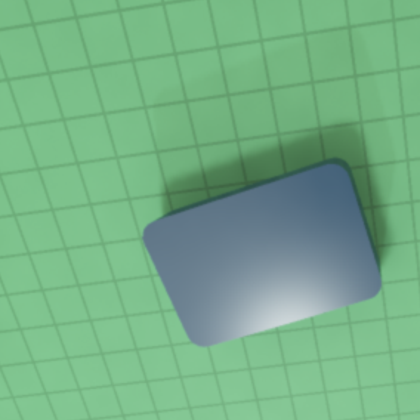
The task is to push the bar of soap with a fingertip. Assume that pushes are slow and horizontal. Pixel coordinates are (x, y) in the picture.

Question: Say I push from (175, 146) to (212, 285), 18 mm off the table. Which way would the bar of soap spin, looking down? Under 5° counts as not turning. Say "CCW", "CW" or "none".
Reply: CCW
